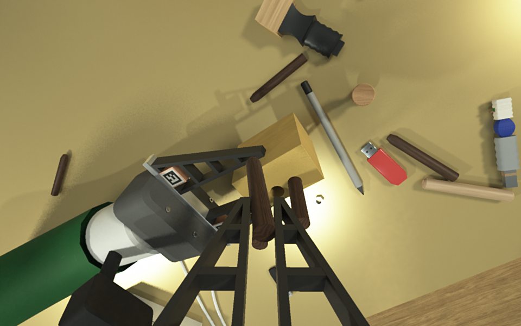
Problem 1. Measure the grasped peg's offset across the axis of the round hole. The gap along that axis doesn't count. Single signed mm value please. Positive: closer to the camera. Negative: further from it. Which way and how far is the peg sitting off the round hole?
28
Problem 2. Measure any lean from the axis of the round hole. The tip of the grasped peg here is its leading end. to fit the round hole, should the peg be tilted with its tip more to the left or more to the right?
right
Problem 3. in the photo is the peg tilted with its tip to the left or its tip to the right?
left
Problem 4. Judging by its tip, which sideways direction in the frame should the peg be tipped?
Right
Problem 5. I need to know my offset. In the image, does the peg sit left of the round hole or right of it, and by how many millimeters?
Left of it, 16 mm
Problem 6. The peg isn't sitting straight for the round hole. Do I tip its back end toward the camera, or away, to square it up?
Away
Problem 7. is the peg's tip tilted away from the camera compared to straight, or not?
yes
